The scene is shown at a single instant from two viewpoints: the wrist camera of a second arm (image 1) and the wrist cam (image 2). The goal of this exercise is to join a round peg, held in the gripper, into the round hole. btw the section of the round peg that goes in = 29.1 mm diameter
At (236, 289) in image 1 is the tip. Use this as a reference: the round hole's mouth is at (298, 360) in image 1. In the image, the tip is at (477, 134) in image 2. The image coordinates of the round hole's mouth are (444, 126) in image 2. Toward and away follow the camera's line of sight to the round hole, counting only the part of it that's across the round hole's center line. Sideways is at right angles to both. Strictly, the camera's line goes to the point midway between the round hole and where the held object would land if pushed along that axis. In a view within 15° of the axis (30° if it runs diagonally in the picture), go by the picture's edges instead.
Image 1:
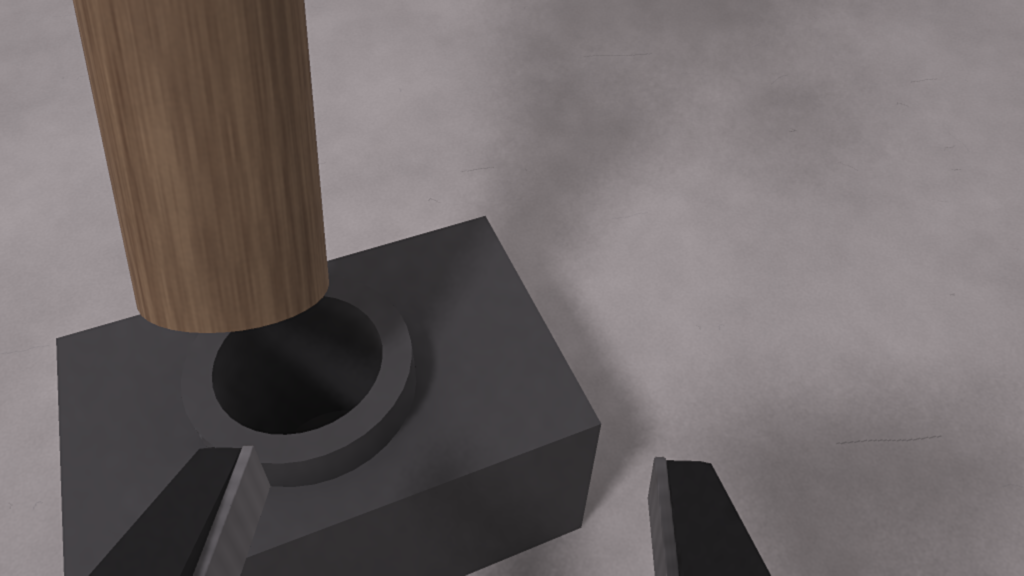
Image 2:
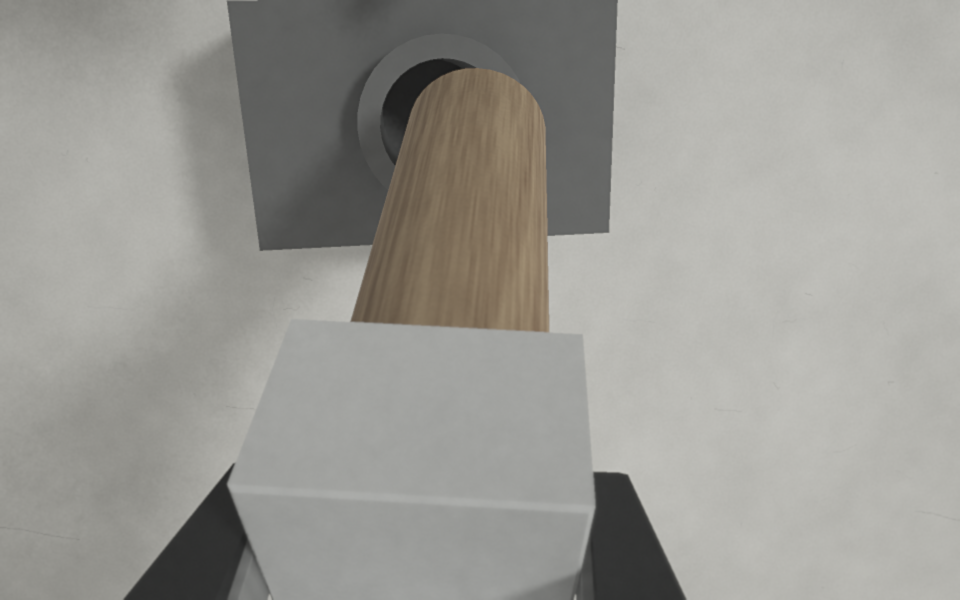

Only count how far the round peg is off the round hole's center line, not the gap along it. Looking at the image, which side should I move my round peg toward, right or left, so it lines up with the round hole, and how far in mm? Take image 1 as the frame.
Right, 5.2 mm

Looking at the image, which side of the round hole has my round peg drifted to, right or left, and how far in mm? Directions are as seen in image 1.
Left, 5.2 mm

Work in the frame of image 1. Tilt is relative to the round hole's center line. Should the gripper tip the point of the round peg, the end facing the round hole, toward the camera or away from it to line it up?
Away from it

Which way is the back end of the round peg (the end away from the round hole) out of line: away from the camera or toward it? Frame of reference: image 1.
Away from the camera

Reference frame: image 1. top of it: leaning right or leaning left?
right

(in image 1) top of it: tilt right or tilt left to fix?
left
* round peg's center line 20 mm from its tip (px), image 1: (218, 168)
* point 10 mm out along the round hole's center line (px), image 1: (286, 327)
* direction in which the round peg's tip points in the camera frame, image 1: [-0.02, 0.91, 0.42]
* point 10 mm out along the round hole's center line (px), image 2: (447, 129)
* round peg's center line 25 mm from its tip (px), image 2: (468, 199)
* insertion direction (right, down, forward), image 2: [-0.13, -0.33, 0.94]
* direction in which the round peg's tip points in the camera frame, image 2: [0.05, -0.66, 0.75]
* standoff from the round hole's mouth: 22.8 mm
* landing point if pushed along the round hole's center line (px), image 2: (466, 125)
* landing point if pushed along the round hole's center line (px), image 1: (270, 368)

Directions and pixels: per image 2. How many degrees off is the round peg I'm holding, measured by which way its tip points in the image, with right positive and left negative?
10°
